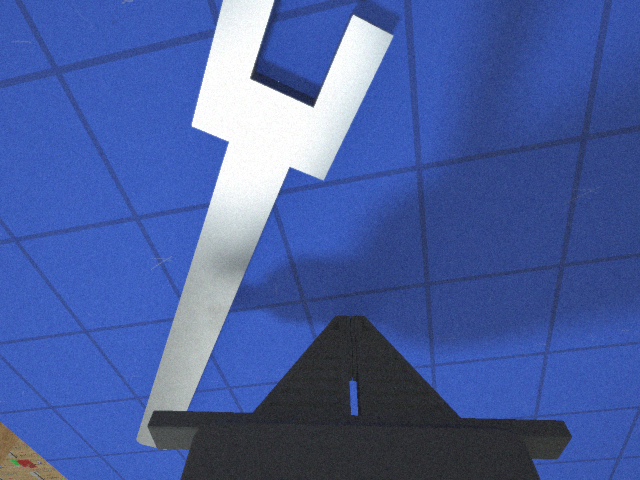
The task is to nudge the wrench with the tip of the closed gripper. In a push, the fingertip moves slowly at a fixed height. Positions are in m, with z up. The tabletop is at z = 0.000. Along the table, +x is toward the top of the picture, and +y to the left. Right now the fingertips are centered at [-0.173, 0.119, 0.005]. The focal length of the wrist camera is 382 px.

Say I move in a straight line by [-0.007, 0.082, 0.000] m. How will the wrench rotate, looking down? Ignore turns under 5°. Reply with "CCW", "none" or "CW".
CW
